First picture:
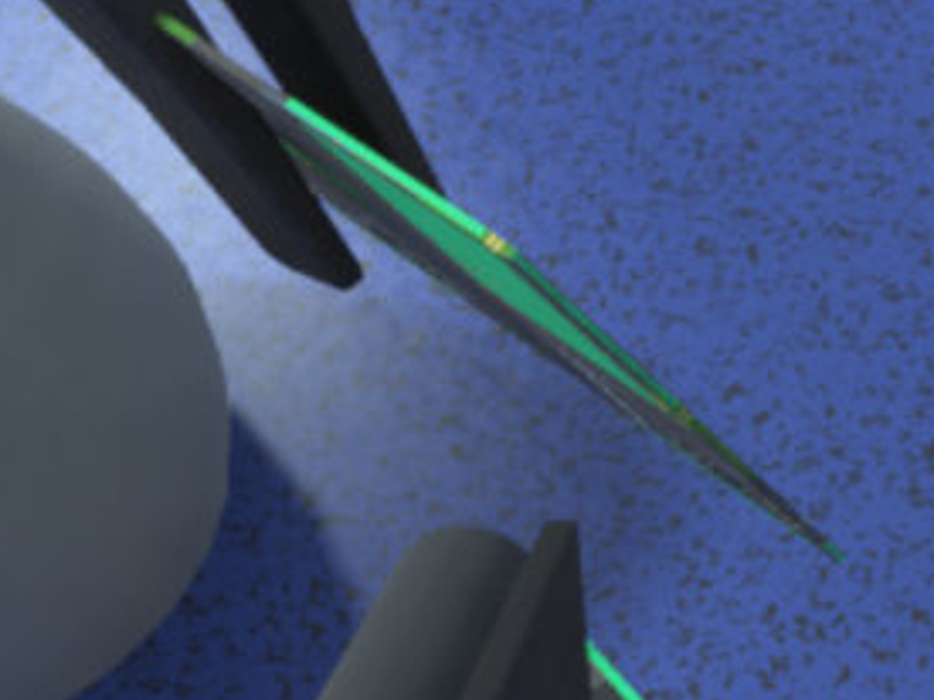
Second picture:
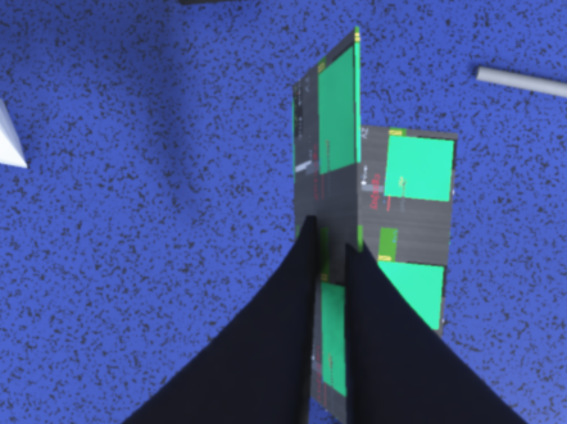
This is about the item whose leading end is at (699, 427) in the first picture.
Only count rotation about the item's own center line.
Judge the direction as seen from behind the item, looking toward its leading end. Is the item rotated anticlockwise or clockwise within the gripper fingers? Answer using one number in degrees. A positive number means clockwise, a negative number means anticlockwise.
17
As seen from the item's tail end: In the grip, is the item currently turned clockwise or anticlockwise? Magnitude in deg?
Clockwise, 17 degrees
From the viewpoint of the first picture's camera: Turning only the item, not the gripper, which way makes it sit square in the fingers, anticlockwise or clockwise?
Clockwise
